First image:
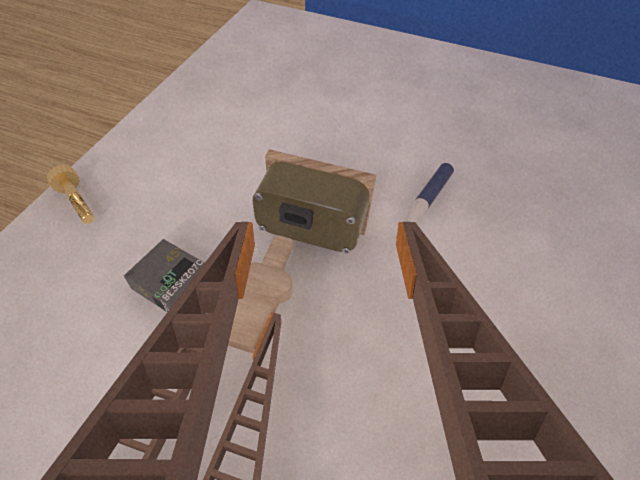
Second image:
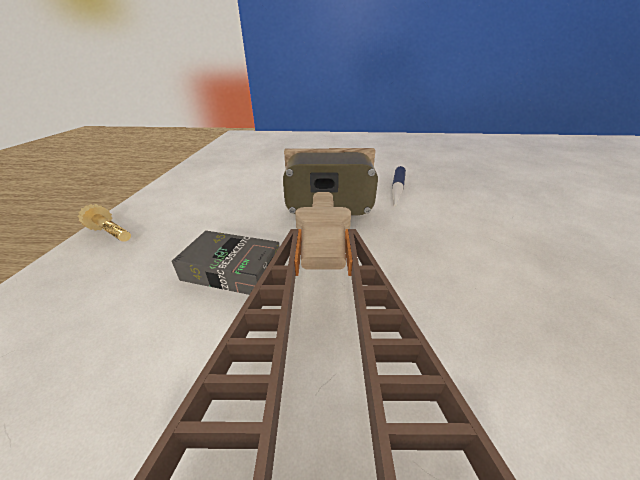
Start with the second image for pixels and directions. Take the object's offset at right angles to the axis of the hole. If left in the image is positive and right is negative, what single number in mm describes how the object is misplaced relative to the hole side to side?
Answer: +0.9 mm
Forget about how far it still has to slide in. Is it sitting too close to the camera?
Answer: No
